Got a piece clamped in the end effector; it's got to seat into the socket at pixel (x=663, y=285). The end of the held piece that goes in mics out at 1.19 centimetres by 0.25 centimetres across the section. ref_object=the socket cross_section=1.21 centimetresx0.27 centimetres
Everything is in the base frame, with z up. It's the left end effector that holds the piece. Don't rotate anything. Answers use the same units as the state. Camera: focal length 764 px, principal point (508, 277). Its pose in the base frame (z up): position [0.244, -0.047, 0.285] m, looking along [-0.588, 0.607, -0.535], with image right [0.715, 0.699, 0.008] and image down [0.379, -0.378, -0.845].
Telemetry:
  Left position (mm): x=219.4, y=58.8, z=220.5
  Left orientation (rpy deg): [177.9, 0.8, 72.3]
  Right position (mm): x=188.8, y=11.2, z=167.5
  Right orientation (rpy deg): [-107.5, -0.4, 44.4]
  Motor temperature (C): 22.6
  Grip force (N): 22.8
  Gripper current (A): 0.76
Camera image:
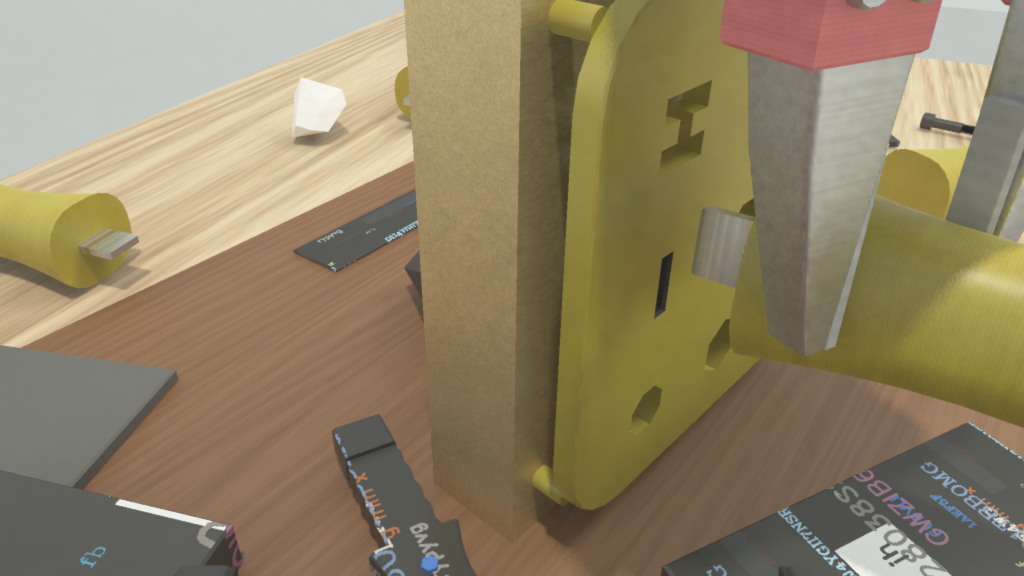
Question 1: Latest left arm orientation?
[177.9, 0.8, 72.3]
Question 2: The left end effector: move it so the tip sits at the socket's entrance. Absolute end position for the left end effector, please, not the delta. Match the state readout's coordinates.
x=213.1, y=60.0, z=207.8
